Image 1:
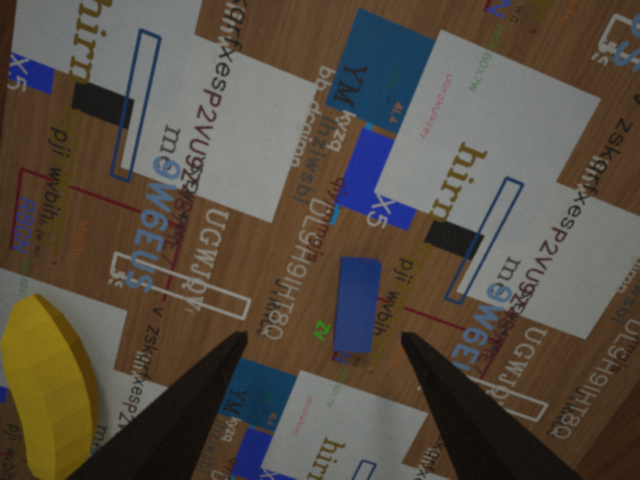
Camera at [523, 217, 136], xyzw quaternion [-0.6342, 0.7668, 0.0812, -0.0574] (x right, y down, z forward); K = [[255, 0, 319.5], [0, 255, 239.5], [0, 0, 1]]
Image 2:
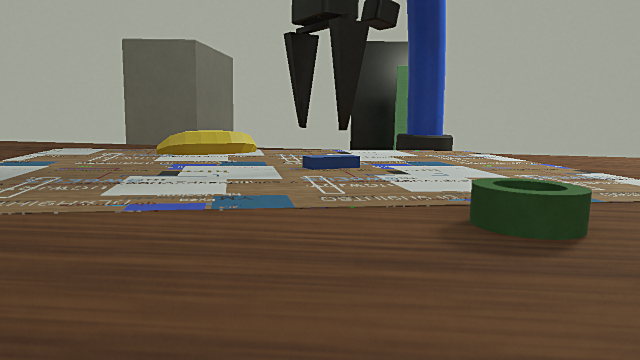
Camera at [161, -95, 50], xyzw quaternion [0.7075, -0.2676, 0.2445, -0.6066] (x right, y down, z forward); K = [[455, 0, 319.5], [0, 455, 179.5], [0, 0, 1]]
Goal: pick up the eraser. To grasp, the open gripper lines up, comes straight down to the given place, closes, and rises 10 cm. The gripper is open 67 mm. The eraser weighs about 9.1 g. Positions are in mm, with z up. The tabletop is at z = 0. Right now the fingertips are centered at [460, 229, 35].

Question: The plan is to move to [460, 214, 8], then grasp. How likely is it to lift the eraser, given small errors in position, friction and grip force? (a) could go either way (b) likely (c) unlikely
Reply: a

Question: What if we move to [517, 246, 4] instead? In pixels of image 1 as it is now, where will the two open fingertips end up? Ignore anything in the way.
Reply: [207, 209] and [335, 209]

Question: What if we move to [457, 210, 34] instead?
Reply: [291, 334] and [443, 335]

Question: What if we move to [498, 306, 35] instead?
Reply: [50, 286] and [206, 286]

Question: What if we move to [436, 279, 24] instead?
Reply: [170, 381] and [300, 381]

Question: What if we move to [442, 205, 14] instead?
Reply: [311, 337] and [438, 338]

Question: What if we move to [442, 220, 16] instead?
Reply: [283, 342] and [411, 343]
